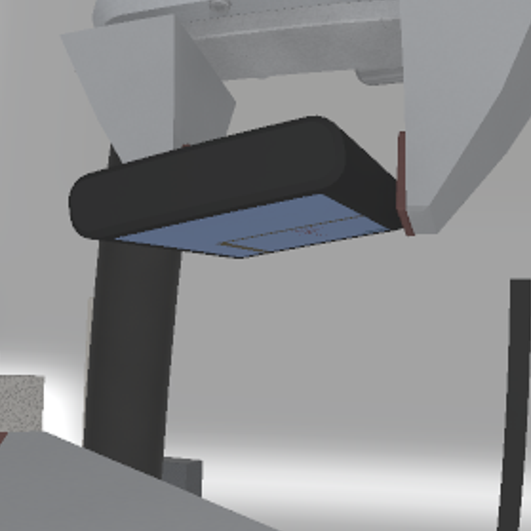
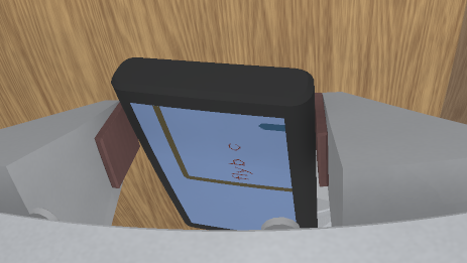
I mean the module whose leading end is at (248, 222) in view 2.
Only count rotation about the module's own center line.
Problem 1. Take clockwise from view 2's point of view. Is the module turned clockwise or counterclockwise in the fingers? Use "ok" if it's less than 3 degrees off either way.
clockwise

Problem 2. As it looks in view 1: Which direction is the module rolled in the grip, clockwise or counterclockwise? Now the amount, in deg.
counterclockwise, 9.5 degrees

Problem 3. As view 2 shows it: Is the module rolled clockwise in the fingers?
yes

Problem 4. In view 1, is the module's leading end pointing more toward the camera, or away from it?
toward

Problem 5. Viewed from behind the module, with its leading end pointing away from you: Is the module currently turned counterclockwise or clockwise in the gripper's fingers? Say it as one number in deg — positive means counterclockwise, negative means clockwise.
-9.5
